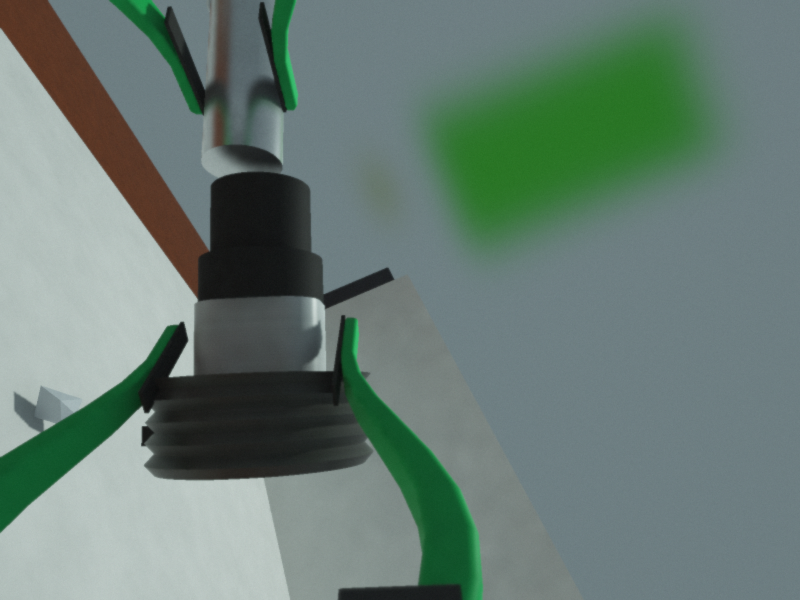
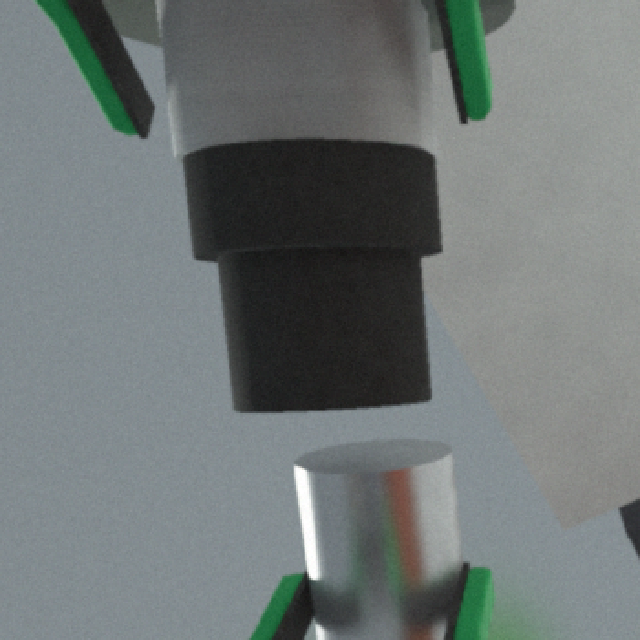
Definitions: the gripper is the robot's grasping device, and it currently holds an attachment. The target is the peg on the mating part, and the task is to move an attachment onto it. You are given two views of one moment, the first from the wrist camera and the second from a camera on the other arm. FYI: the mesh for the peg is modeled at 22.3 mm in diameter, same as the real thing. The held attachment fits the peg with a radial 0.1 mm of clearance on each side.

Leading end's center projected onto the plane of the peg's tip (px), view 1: (261, 166)
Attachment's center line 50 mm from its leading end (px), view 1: (262, 367)
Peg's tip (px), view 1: (242, 165)
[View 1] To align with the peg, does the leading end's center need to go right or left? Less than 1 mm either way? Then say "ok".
Left
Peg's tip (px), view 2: (374, 455)
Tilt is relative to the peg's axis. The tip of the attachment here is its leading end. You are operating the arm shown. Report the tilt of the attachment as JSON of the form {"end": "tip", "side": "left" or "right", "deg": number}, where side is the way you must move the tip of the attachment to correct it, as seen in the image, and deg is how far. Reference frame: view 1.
{"end": "tip", "side": "right", "deg": 1.9}
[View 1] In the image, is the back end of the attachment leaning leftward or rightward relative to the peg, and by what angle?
Rightward, 1.9°
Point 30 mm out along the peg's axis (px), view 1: (238, 265)
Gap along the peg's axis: 7.1 mm
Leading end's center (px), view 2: (334, 406)
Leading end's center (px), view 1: (261, 189)
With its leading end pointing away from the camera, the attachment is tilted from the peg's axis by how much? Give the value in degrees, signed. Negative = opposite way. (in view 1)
-6.6
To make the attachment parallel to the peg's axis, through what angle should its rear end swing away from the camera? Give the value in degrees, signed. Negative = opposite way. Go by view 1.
-6.6
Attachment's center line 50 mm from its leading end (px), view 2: (300, 31)
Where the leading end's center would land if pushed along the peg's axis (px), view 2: (340, 454)
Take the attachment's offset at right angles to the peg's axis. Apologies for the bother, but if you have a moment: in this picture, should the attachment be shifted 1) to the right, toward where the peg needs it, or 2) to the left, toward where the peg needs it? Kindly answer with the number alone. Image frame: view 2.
1
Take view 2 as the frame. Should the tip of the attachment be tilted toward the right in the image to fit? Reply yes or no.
yes
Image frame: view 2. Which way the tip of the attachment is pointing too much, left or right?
It points too much to the left.
